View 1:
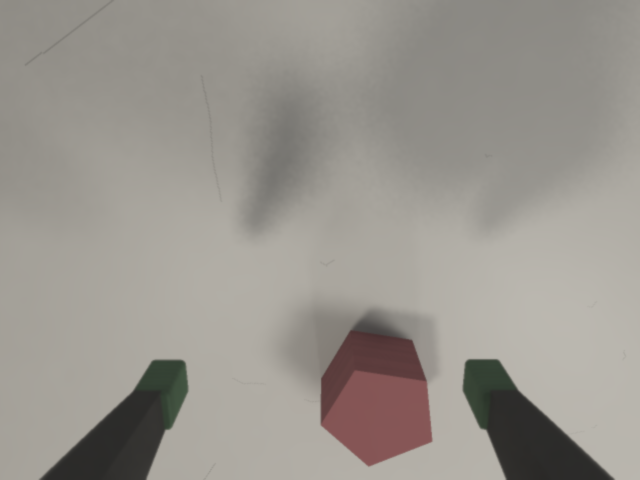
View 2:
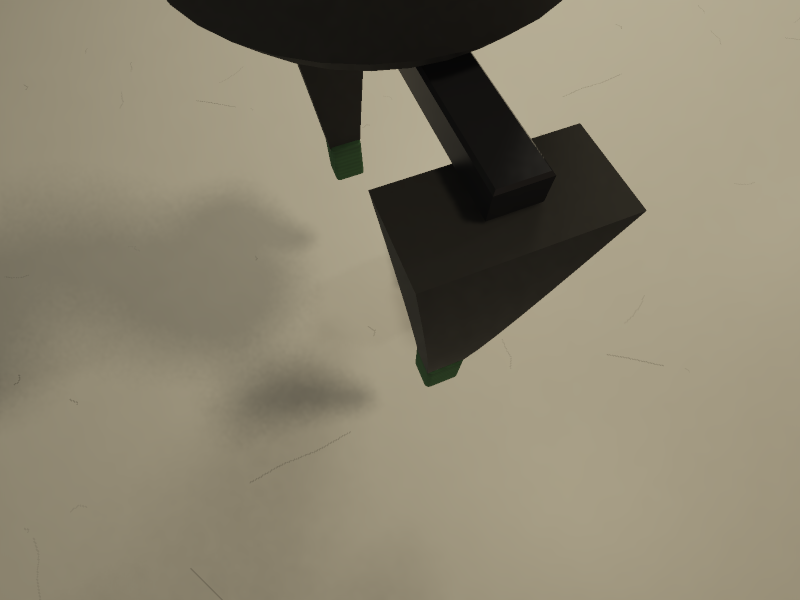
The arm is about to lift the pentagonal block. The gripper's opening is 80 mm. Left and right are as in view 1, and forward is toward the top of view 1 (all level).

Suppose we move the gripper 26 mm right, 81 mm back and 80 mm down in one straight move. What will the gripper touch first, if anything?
The table

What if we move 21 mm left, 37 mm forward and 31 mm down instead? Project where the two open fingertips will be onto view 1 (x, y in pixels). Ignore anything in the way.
[140, 223] and [382, 222]

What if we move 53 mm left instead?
[6, 375] and [280, 374]

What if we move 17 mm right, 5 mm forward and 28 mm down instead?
[256, 316] and [490, 315]

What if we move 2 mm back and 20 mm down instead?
[204, 347] and [445, 346]

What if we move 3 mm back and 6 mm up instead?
[183, 395] and [467, 394]

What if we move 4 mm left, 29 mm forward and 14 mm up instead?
[148, 306] and [472, 305]

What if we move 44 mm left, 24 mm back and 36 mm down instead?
[101, 377] and [313, 376]
